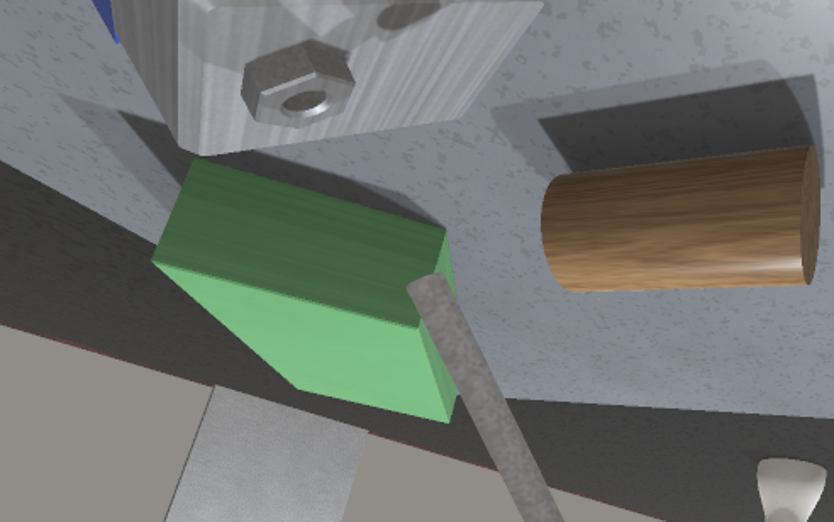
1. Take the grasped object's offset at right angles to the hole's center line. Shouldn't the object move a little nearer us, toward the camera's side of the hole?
No
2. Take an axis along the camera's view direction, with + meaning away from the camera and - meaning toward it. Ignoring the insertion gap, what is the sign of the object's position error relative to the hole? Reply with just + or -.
-
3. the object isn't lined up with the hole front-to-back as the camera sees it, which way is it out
forward, toward the camera
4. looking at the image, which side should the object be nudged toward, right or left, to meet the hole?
left
